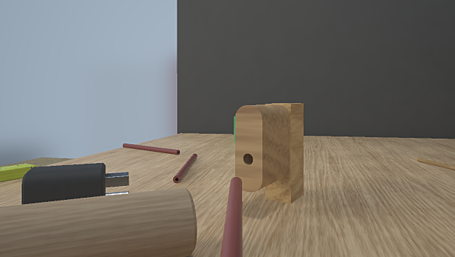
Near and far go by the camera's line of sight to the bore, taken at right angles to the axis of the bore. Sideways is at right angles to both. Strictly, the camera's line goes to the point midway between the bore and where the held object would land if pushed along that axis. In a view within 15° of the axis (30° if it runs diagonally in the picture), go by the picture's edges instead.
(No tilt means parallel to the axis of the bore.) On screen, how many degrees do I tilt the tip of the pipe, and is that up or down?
11°, down
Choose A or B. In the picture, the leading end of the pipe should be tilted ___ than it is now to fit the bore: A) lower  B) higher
A
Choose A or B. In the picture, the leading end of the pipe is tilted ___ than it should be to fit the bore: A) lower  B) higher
B
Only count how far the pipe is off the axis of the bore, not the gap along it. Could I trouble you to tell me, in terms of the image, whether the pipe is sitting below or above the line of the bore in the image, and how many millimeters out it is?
Below, 10.7 mm
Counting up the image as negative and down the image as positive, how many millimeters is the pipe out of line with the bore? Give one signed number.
+10.7 mm
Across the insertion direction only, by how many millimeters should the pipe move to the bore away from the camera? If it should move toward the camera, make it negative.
-4.9 mm
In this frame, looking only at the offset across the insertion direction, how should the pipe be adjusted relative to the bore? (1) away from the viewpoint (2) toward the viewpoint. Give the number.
2
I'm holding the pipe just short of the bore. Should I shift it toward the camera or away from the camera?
I should shift it toward the camera.
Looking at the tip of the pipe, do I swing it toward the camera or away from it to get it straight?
Toward
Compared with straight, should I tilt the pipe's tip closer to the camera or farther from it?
Closer to the camera.
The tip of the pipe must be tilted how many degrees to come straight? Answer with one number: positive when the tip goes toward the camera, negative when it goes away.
+29°
